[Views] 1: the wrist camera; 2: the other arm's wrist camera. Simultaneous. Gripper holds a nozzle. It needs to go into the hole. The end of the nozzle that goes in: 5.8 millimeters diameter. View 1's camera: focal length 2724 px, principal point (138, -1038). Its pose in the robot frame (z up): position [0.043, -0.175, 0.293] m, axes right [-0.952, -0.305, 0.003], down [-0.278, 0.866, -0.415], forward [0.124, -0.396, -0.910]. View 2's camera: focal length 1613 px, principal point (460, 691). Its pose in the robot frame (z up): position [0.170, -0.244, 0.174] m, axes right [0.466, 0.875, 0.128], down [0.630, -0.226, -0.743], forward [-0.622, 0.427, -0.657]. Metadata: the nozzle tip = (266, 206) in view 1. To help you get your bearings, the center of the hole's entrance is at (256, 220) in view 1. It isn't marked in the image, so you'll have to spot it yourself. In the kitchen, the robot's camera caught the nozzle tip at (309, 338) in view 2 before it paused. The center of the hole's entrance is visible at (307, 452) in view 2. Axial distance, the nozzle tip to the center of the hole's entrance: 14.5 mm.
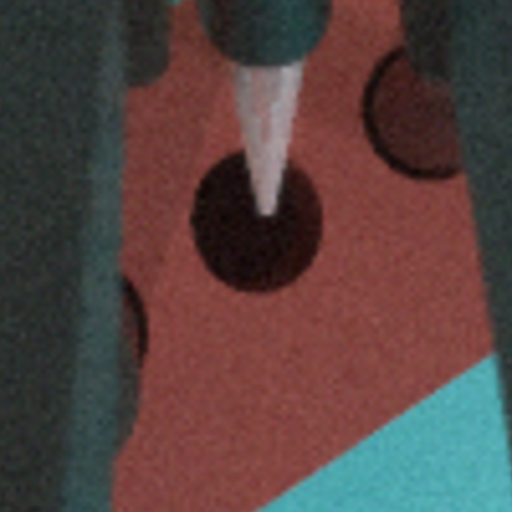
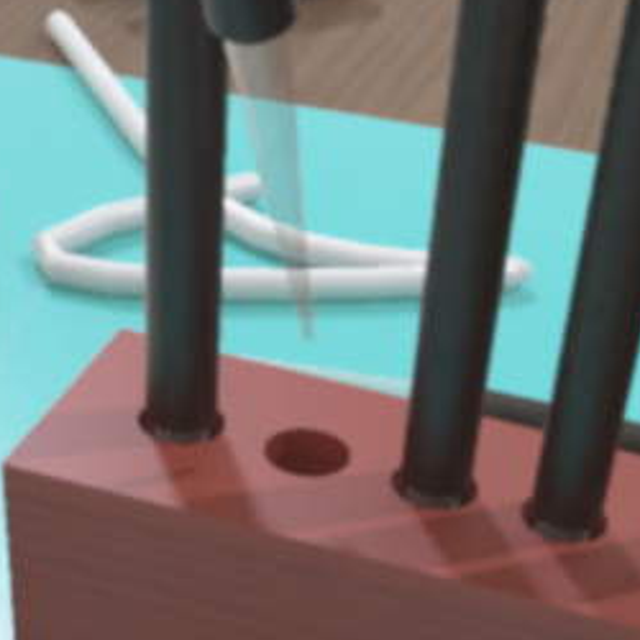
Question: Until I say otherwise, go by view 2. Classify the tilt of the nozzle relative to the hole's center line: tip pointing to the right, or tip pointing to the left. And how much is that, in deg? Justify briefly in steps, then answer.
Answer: Tip at (309, 338)
30 mm back along its center line: (265, 86)
If it were straight, that would be at (331, 49)
The difference has a component of 61.3 px to the left
At about 11.13 px/mm, that's 61.3 / 11.13 = 5.5 mm
Its back end leans asin(5.5 / 30) = 11° that way, so its tip points to the right
=> 11 degrees right
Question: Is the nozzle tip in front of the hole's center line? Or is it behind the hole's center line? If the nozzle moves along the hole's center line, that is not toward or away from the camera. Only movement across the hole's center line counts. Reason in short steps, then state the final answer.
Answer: Tip at (309, 338), hole at (307, 452)
Gap along the axis ≈ 14.5 mm
Pushed straight in, it lands at (300, 454)
Its miss has a component of 3.1 px toward the viewer
Scale that way ≈ 5.03 px/mm
Offset = 3.1 / 5.03 = 0.6 mm
=> In front
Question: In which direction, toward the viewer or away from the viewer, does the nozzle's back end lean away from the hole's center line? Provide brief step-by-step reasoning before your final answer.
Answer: If it were straight, the nozzle would be seen about 61° from end-on
It's seen about 48° from end-on
Its back end leans 61 - 48 = 13° toward the viewer, so its tip points away from the viewer
=> Toward
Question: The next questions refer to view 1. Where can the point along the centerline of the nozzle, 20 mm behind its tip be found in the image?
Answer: (265, 102)
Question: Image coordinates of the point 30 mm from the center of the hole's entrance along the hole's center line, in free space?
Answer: (277, 222)
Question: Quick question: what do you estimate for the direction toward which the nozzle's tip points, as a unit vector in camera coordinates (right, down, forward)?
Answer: [0.04, 0.66, 0.75]
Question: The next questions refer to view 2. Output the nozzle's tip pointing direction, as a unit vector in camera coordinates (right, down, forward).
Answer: [0.05, 0.57, 0.82]
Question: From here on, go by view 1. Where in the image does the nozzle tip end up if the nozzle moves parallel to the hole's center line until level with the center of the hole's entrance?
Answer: (257, 206)
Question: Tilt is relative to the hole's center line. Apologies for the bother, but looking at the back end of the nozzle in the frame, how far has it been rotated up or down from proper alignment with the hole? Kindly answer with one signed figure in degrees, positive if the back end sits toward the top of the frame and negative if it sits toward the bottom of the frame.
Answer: +17°
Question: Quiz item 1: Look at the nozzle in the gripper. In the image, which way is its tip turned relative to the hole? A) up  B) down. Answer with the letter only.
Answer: B
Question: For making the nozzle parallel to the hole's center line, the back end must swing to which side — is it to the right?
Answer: Yes
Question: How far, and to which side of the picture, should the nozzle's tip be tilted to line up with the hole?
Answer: 2° to the left
